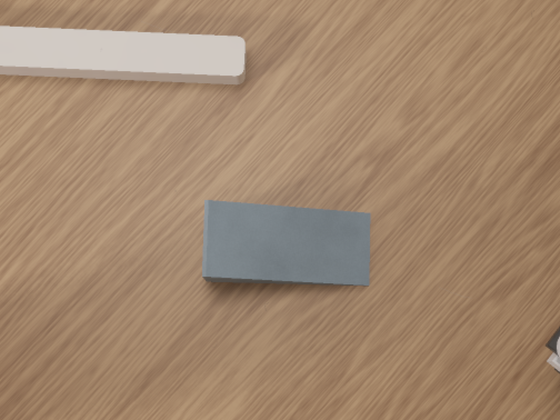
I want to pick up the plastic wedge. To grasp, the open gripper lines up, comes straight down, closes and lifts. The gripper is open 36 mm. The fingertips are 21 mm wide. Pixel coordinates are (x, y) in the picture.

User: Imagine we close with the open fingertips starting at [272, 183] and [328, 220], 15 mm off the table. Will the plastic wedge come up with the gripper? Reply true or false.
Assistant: false
